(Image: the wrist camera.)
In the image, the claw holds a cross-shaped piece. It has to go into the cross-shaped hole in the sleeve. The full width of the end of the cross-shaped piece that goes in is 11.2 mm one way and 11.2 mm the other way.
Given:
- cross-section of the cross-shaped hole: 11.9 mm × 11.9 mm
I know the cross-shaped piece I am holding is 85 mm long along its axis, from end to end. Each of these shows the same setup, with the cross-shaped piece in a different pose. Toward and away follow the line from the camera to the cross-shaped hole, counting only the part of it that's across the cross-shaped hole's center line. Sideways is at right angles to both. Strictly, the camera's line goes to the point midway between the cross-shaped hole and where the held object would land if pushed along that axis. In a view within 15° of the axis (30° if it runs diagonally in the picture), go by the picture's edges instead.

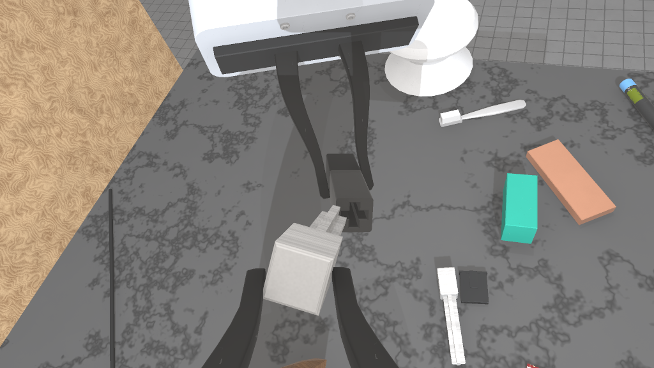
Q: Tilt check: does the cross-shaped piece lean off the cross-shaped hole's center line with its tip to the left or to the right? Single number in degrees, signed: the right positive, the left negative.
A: 7
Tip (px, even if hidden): (333, 217)
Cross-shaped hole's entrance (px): (354, 215)
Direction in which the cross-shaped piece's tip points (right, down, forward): [0.13, -0.11, 0.99]
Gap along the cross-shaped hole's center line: 2.4 mm

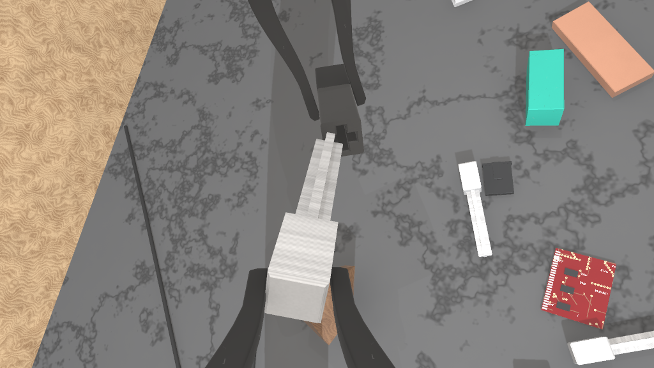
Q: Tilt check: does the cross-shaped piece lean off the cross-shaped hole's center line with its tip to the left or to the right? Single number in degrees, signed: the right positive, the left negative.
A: 9
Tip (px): (329, 144)
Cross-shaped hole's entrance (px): (342, 138)
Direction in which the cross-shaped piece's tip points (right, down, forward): [0.11, -0.55, 0.83]
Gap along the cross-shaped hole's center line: 2.1 mm

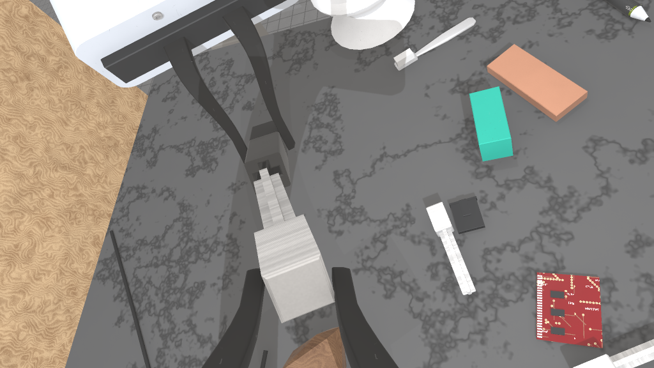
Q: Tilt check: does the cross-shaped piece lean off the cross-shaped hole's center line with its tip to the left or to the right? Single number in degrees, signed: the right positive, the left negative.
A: -7
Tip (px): (267, 180)
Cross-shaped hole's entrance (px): (267, 174)
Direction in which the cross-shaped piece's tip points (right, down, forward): [-0.23, -0.34, 0.91]
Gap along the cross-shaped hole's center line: 8.4 mm

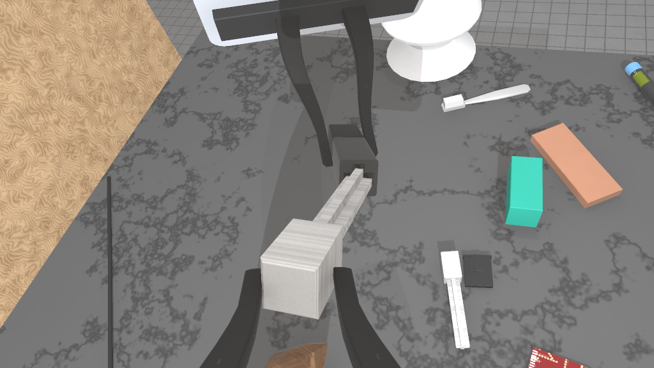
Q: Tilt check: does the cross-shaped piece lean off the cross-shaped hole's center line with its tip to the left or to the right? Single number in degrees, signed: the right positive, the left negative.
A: 19
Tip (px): (359, 180)
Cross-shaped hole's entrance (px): (358, 178)
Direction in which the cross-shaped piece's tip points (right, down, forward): [0.28, -0.34, 0.90]
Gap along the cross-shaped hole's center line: 2.7 mm

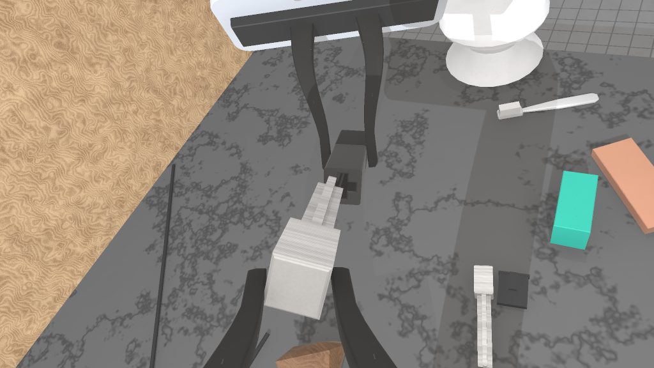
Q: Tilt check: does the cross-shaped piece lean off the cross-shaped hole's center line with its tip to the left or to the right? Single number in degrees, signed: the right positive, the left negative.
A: 0
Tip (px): (330, 188)
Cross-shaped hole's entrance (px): (342, 186)
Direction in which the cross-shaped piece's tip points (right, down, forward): [0.11, -0.29, 0.95]
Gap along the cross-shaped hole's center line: 3.2 mm

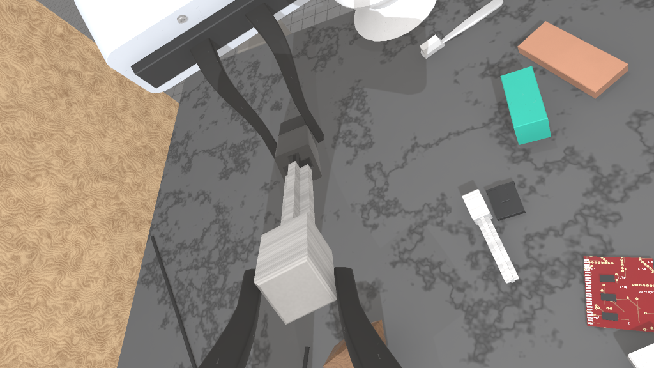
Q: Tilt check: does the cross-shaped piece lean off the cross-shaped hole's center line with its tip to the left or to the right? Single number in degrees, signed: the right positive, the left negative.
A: 1
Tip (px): (298, 172)
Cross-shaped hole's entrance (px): (298, 167)
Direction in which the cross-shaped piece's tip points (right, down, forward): [-0.05, -0.38, 0.92]
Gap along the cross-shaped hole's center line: 7.3 mm

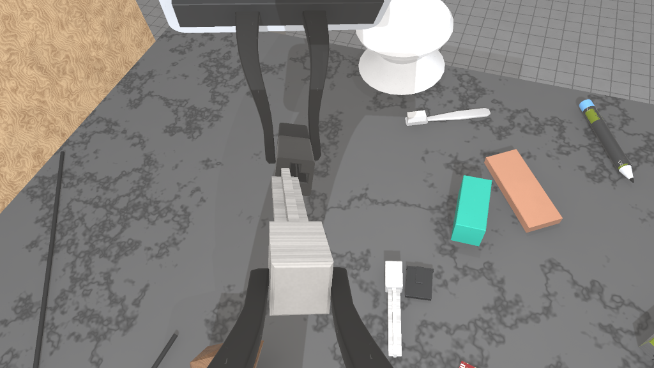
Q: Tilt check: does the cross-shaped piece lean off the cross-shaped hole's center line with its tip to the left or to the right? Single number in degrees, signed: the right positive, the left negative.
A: -3
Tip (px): (284, 179)
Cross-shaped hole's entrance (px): (294, 177)
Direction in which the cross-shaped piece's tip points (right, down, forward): [-0.14, -0.34, 0.93]
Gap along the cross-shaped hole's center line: 3.9 mm

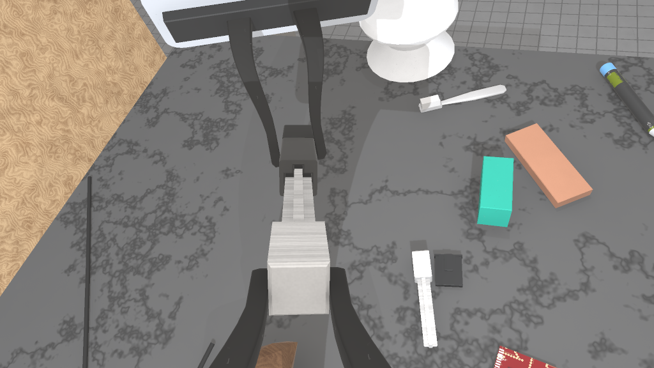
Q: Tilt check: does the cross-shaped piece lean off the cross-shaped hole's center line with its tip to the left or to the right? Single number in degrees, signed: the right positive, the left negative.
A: 0
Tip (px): (298, 180)
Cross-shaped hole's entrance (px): (298, 178)
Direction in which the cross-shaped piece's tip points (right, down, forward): [-0.06, -0.34, 0.94]
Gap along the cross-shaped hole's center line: 2.8 mm
